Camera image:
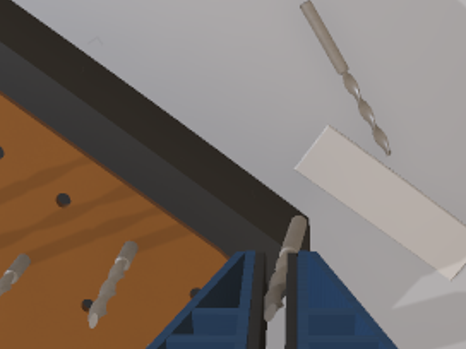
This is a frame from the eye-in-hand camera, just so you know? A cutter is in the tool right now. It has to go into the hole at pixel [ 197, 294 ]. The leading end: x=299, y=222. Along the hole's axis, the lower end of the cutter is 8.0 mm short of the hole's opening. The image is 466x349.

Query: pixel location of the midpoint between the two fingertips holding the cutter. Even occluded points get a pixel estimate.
x=277, y=282
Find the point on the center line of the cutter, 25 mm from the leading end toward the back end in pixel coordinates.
x=287, y=259
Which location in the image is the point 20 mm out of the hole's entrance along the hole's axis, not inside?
x=186, y=333
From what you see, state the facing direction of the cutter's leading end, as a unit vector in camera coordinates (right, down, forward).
[0.09, -0.38, 0.92]
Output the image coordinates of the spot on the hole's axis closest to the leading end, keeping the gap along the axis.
x=193, y=309
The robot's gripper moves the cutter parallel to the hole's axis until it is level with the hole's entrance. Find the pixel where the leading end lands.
x=299, y=211
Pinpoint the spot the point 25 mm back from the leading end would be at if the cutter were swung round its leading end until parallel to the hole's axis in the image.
x=299, y=266
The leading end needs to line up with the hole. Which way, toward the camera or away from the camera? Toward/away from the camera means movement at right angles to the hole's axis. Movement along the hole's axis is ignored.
Away
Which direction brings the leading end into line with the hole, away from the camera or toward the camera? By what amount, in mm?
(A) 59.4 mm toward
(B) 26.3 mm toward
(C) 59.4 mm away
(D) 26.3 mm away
D
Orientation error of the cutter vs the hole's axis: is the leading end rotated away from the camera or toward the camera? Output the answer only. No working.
Away
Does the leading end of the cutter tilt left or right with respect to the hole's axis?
Right
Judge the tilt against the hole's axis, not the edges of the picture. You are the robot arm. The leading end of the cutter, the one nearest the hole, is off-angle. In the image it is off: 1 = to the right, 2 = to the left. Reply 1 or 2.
1
